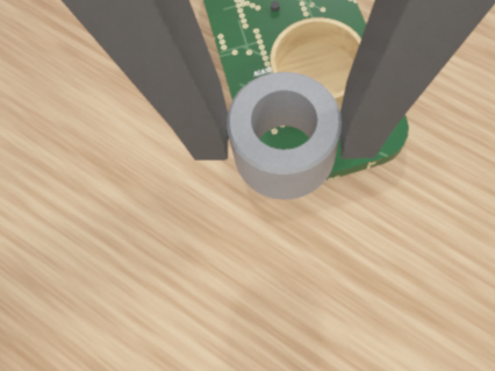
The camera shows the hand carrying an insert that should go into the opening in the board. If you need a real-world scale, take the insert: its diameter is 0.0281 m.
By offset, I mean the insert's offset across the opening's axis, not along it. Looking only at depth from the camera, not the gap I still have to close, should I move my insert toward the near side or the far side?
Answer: Toward the far side.

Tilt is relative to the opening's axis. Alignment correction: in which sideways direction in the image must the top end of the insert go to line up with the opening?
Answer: Left

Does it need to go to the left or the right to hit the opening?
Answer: right

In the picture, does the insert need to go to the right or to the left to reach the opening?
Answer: It needs to go to the right.

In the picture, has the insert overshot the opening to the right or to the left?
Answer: It has overshot to the left.
